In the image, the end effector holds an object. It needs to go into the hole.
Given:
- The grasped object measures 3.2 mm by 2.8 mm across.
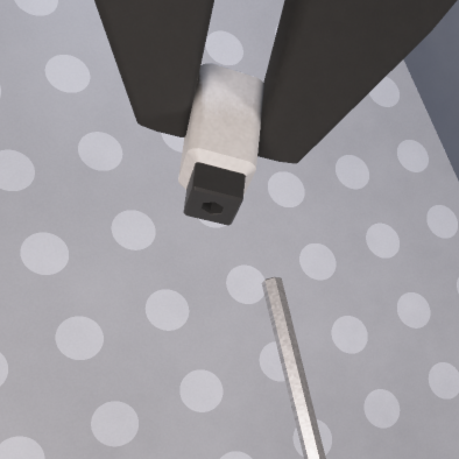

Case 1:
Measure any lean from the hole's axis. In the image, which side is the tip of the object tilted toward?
Left
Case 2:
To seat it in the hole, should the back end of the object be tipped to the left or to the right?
left
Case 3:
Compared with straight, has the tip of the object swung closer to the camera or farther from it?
closer
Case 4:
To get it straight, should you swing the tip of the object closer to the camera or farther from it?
farther
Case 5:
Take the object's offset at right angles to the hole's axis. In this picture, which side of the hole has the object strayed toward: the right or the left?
It has strayed toward the right.
